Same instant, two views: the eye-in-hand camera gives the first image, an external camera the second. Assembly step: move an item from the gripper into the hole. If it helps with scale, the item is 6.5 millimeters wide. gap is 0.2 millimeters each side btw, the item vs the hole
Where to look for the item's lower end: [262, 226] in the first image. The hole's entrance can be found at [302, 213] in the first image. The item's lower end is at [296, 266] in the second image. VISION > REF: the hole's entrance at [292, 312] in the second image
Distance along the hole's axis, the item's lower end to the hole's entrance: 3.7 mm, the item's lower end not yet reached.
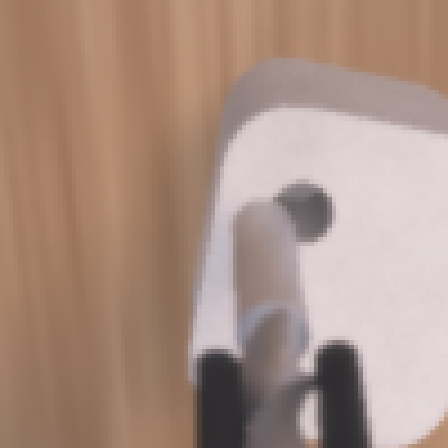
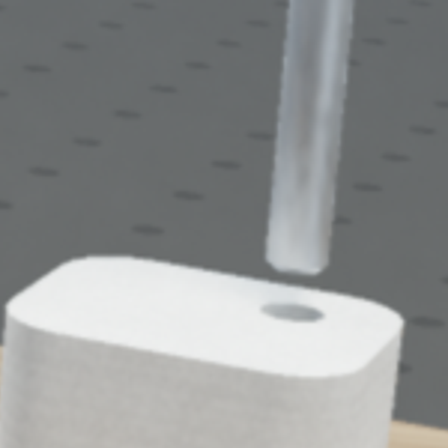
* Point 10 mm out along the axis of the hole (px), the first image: [306, 241]
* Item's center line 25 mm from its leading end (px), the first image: [270, 311]
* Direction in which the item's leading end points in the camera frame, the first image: [-0.09, -0.49, 0.87]
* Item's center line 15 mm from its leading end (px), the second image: [309, 126]
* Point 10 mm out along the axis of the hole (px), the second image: [303, 219]
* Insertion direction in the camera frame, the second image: [-0.11, 0.94, 0.32]
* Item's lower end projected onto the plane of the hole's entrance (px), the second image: [292, 300]
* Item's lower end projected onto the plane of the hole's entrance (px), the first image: [261, 217]

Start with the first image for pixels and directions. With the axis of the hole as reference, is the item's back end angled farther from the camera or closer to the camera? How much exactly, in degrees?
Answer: 1 deg farther

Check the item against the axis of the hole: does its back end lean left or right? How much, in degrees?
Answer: 0 deg
